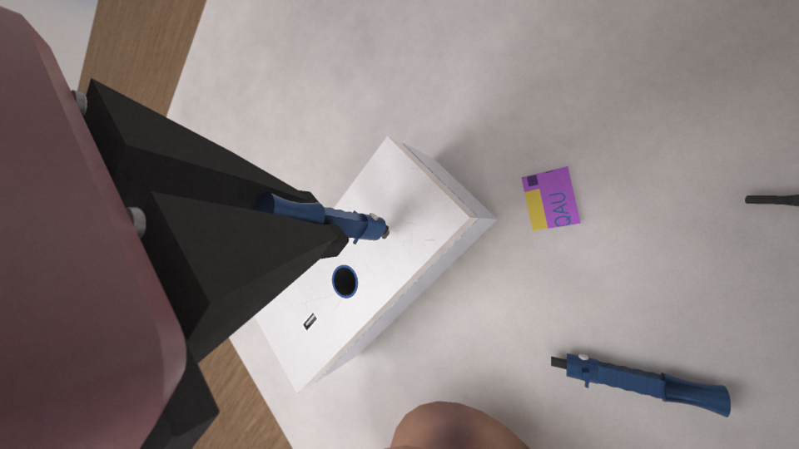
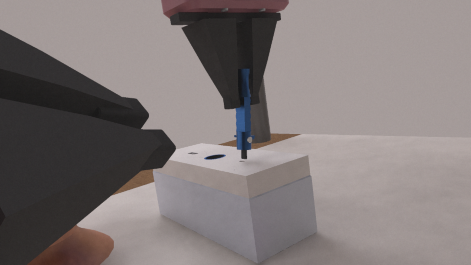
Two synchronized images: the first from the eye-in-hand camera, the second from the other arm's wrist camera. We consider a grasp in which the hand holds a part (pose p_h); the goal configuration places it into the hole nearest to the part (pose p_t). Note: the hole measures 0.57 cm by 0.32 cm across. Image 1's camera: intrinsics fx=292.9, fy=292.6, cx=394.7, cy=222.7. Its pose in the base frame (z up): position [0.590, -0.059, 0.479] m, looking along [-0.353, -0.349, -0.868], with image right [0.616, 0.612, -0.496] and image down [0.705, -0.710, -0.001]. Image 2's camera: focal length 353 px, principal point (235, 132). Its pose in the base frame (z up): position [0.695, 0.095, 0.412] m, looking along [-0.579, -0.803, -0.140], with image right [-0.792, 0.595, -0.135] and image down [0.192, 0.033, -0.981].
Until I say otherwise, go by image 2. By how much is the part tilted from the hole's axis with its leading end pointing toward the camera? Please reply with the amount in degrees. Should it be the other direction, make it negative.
2
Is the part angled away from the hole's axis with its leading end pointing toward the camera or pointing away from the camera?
toward
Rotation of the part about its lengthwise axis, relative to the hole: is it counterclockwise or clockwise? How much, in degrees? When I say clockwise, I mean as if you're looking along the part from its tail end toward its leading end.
Hard to tell from this view: probably between 2° counterclockwise and 29° counterclockwise. A closer look or another angle would help.
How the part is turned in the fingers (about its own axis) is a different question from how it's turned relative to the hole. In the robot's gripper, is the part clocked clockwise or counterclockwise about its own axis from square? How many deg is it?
Hard to tell from this view: somewhere between 10° clockwise and 17° counterclockwise. A closer look or another angle would help.
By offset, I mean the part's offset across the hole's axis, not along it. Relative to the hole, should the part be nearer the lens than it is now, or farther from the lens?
Farther
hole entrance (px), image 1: (385, 234)
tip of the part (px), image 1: (385, 230)
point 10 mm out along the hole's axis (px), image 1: (374, 234)
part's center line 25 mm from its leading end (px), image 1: (352, 225)
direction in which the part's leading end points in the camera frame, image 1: [0.54, 0.11, 0.84]
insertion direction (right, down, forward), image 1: [0.50, 0.00, 0.87]
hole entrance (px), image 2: (241, 161)
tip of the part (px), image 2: (244, 158)
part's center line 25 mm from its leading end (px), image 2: (243, 126)
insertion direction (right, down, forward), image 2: [0.14, 0.98, 0.14]
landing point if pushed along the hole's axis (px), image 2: (244, 161)
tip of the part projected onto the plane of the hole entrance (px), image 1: (387, 230)
